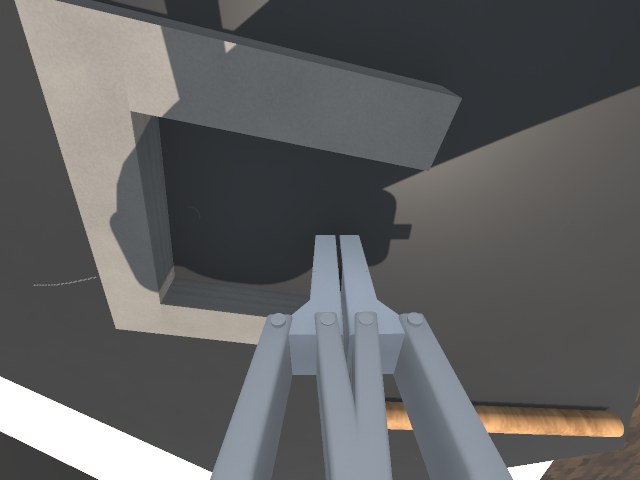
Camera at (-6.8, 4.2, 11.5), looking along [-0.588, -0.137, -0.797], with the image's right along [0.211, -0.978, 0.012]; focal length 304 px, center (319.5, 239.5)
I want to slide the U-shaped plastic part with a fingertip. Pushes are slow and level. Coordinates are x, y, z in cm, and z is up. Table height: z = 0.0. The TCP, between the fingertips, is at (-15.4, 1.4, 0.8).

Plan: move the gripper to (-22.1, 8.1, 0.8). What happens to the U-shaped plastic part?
It slides, and turns clockwise by about 30° (seen from above).

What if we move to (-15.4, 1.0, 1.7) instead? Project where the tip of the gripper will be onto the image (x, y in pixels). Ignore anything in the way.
(347, 270)

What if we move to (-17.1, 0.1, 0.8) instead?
(354, 285)
